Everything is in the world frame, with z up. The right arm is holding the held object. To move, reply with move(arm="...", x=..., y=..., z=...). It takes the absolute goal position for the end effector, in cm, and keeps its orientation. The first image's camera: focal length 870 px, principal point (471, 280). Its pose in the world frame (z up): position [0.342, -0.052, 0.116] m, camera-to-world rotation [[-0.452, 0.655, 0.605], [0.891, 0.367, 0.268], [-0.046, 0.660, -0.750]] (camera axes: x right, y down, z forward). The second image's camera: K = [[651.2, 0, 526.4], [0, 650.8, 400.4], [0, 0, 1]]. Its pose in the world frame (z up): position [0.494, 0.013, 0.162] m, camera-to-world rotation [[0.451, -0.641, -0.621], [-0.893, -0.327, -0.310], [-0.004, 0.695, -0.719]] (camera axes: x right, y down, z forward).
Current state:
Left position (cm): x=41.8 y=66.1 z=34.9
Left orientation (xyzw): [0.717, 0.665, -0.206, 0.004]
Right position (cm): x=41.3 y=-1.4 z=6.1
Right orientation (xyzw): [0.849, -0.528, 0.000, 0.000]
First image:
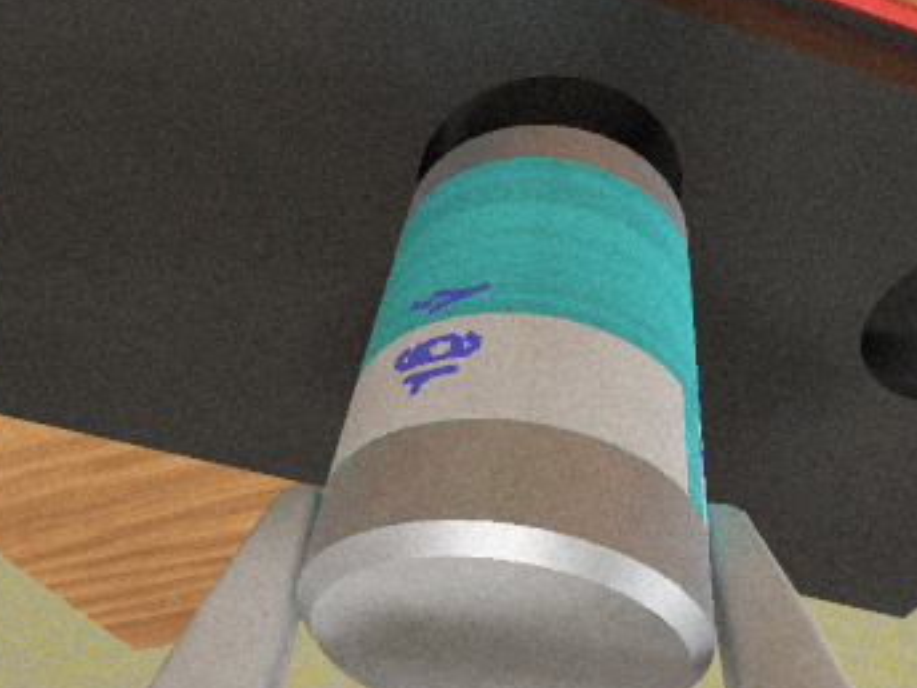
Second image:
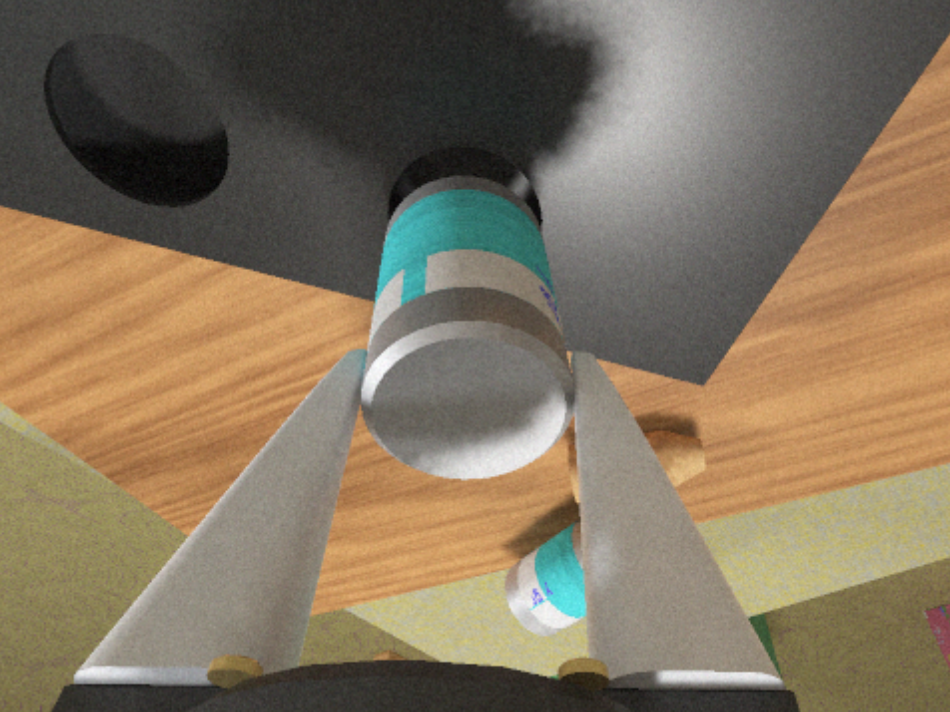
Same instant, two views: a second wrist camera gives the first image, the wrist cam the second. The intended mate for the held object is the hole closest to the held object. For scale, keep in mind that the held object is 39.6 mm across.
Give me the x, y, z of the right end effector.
x=41.3 y=-1.4 z=6.1
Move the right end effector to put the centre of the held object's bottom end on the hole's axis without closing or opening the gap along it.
move(arm="right", x=41.4, y=-1.3, z=6.1)
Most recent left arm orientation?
[0.717, 0.665, -0.206, 0.004]
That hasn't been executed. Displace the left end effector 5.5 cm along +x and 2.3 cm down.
move(arm="left", x=47.3, y=66.1, z=32.6)
